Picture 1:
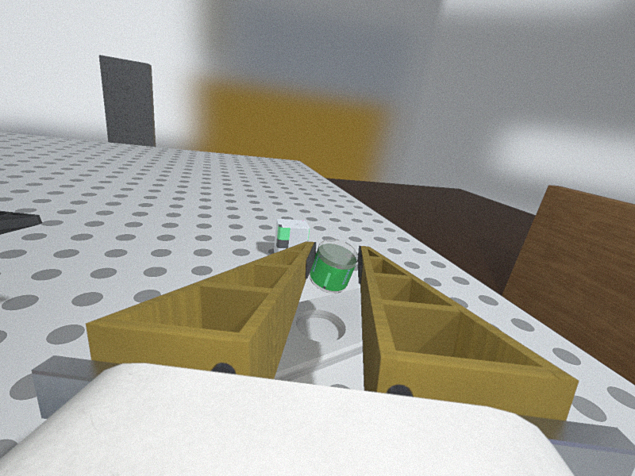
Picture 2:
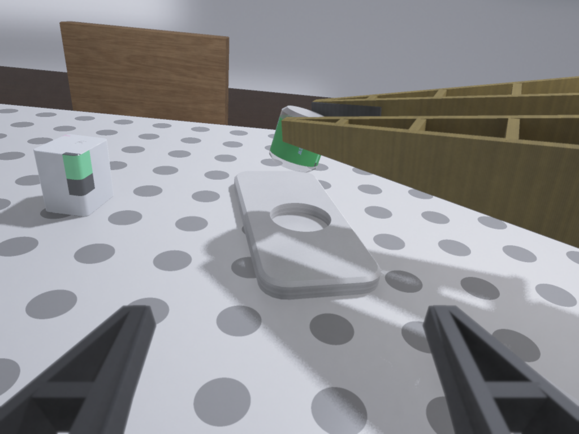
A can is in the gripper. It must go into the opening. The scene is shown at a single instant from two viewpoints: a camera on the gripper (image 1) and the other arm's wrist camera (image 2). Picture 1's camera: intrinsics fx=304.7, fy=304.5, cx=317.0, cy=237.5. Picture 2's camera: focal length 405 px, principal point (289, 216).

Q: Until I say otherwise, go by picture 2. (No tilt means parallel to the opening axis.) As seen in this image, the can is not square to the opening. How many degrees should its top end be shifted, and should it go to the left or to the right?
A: 12 degrees, to the left
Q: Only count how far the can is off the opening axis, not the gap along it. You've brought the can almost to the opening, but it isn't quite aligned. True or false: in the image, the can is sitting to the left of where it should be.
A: True
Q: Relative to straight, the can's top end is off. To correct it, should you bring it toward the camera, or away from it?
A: toward
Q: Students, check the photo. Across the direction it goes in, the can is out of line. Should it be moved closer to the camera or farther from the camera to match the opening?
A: Closer
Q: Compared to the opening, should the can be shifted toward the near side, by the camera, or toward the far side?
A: Toward the near side, 2.3 mm.
